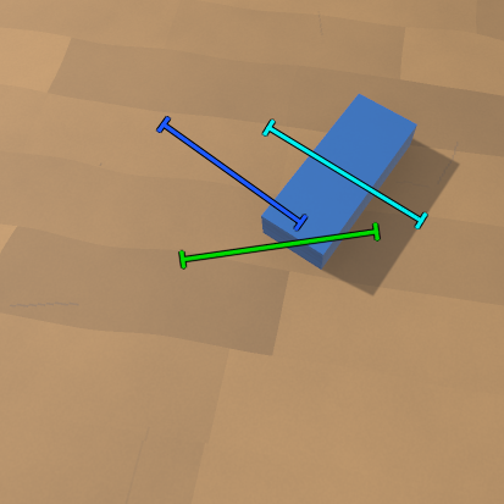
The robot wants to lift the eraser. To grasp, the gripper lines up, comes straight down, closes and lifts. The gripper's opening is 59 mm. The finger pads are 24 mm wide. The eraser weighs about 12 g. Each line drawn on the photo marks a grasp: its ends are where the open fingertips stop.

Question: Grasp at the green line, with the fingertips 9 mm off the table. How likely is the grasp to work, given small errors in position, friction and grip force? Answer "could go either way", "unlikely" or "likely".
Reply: unlikely
